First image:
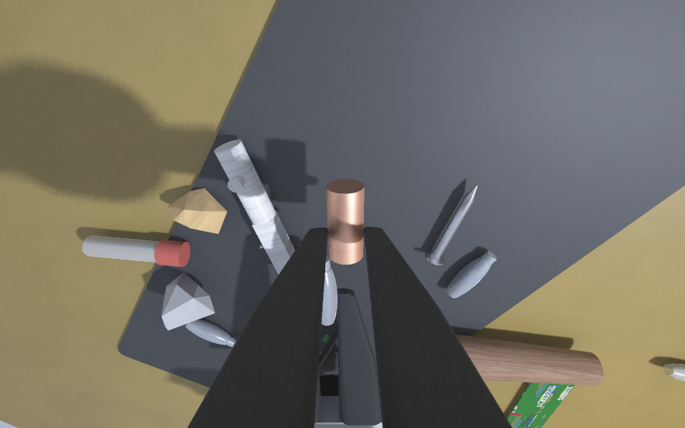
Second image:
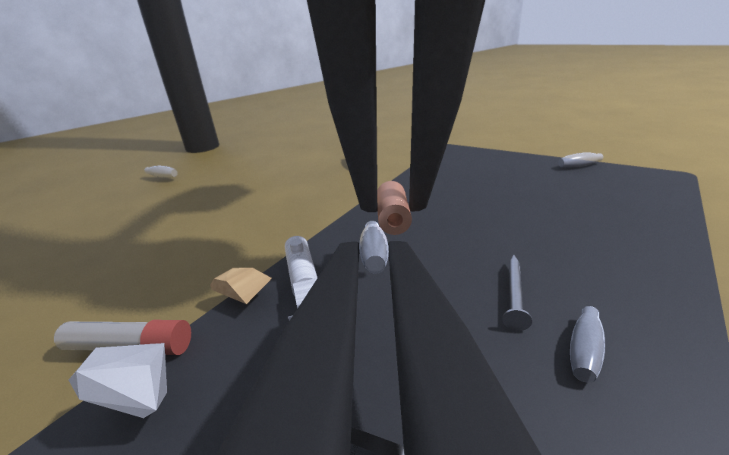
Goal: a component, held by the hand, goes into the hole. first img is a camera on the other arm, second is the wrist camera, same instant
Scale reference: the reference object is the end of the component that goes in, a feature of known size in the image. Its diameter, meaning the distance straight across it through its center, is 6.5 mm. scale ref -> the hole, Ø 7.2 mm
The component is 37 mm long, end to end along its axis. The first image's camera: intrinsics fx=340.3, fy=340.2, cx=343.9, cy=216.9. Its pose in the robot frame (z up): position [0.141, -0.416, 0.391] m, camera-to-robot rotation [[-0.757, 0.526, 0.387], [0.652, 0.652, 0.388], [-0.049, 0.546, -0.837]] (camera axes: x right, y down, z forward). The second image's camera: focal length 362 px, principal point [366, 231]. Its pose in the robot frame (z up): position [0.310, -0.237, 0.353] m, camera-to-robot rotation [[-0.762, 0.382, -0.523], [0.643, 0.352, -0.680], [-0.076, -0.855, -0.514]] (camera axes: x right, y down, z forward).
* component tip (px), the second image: [372, 227]
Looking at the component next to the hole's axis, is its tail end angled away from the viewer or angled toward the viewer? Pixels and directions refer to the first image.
toward
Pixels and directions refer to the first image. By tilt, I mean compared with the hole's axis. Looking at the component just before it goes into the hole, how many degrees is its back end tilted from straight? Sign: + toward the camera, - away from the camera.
+4°
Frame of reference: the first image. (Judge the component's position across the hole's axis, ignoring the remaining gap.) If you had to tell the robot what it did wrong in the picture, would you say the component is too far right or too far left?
I'd say it's too far left.
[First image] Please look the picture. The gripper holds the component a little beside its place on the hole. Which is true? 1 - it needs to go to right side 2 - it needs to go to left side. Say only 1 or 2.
1
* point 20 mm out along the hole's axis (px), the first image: [346, 288]
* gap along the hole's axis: 3.6 mm
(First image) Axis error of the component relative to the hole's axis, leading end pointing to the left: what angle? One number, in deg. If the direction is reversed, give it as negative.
1
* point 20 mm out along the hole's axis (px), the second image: [398, 239]
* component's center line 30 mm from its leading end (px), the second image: [374, 256]
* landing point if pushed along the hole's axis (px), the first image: [322, 252]
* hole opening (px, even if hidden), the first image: [346, 254]
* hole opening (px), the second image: [395, 220]
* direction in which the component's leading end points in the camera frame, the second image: [-0.02, -0.39, 0.92]
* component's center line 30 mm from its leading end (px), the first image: [326, 310]
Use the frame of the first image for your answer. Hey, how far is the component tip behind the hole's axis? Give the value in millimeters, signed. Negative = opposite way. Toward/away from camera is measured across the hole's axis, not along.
2.2
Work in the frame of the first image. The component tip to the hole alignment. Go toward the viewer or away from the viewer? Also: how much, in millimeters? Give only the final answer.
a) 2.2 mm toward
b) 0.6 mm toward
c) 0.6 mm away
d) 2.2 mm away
a
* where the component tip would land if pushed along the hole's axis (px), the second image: [371, 223]
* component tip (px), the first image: [322, 258]
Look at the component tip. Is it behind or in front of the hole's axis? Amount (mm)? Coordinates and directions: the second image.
behind, 0.7 mm
